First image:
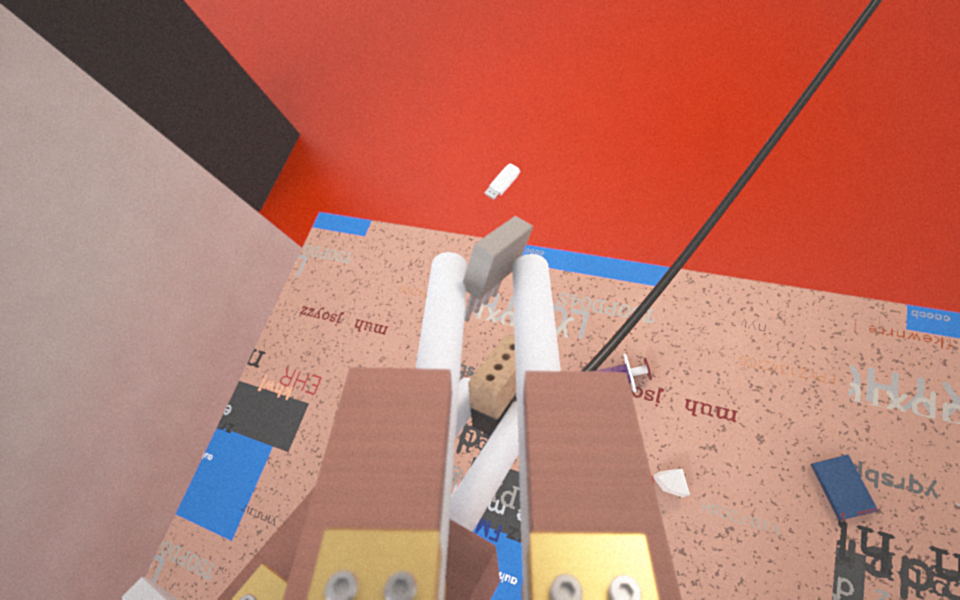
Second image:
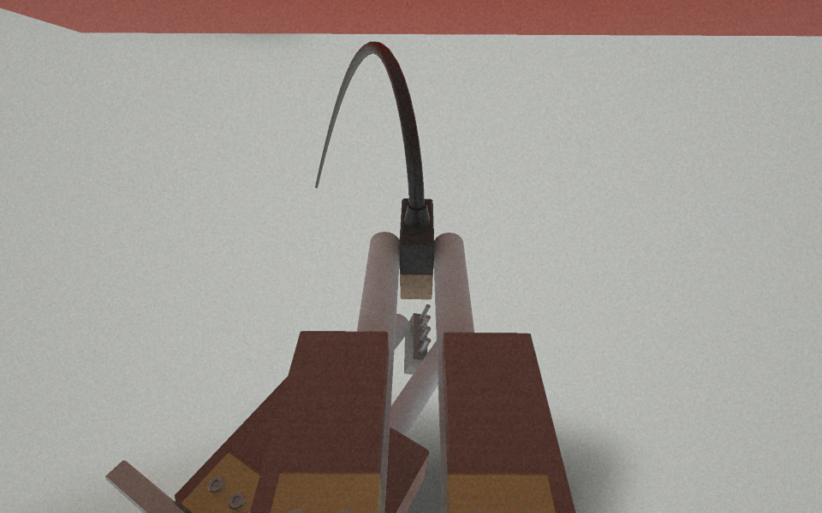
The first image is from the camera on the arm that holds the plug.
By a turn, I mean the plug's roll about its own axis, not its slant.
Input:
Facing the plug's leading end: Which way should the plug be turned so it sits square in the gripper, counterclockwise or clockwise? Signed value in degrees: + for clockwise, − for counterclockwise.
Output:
31.2
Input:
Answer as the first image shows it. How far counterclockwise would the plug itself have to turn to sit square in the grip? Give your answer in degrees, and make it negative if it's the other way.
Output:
31.2
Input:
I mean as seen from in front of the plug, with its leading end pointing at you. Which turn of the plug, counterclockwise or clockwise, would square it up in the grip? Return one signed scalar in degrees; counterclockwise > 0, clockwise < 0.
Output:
-31.2
